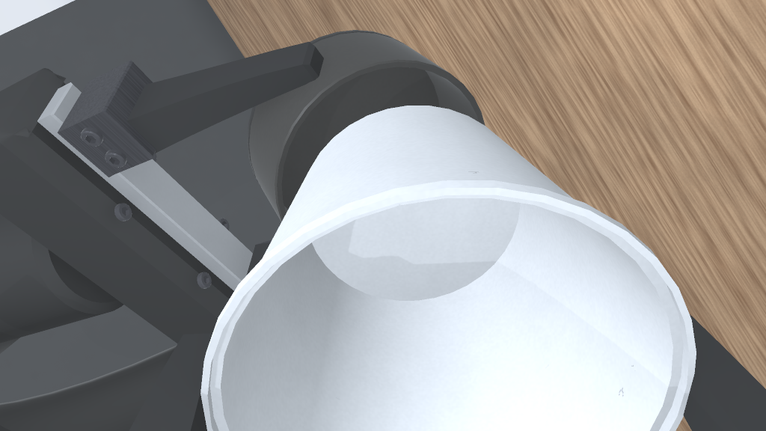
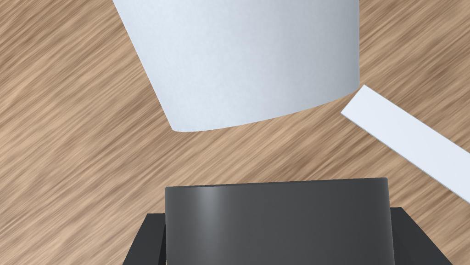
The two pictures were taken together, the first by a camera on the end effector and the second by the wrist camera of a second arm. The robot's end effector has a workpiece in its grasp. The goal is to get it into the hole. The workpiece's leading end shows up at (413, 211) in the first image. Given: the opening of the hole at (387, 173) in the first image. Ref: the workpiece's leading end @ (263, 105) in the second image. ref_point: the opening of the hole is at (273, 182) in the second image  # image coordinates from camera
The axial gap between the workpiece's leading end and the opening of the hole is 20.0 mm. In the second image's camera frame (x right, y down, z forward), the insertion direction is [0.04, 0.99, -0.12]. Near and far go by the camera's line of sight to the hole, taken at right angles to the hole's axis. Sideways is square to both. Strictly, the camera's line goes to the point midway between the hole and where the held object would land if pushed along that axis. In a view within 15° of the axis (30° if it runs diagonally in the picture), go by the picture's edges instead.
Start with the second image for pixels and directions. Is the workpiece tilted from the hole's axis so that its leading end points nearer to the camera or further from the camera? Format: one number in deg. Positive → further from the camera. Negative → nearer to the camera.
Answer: 17

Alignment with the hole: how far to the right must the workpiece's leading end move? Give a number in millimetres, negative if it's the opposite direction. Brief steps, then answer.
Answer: Leading end at (263, 105), hole at (273, 182)
Gap along the axis ≈ 20.0 mm
Pushed straight in, it lands at (267, 182)
Its miss has a component of 6.2 px to the left
Scale that way ≈ 3.89 px/mm
Offset = 6.2 / 3.89 = 1.6 mm
=> 1.6

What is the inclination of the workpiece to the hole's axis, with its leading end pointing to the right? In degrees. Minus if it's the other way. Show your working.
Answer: Leading end at (263, 105)
20 mm back along its center line: (246, 28)
If it were straight, that would be at (259, 31)
The difference has a component of 12.8 px to the left
At about 3.85 px/mm, that's 12.8 / 3.85 = 3.3 mm
Its rear end leans asin(3.3 / 20) = 9° that way, so its leading end points to the right
=> 9
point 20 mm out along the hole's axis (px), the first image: (423, 210)
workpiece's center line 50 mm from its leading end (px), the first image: (442, 364)
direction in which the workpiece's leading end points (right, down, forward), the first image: [-0.06, -0.49, 0.87]
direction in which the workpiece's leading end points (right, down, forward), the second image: [0.23, 0.96, 0.17]
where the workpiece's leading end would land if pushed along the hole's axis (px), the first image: (377, 173)

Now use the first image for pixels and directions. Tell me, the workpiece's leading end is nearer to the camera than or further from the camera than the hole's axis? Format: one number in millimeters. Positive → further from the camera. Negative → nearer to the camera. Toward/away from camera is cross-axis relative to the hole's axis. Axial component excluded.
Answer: -1.9

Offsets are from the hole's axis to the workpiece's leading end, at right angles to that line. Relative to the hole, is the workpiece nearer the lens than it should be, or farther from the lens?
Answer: Nearer
